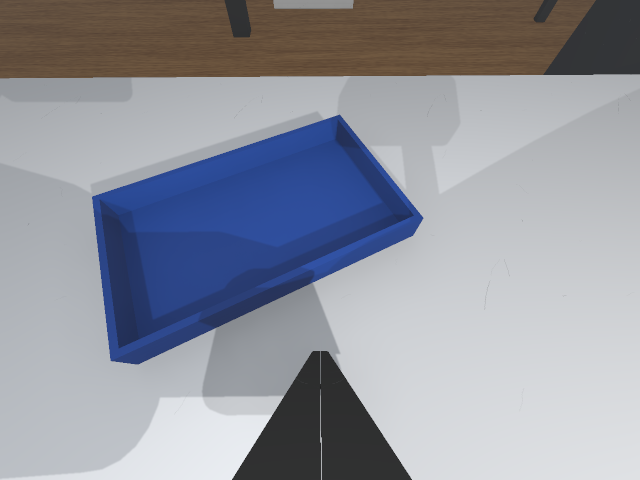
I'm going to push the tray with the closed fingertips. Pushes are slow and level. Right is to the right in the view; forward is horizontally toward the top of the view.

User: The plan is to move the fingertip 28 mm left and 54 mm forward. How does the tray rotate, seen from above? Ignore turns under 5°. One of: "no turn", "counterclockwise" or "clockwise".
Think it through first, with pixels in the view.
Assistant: The push goes from [320, 353] to [272, 255].
In the view, it goes mostly up.
The center of mass is at [258, 220].
The push's line passes through the center of mass.
Pushing up, through the center of mass, slides it with almost no turn.
Answer: no turn
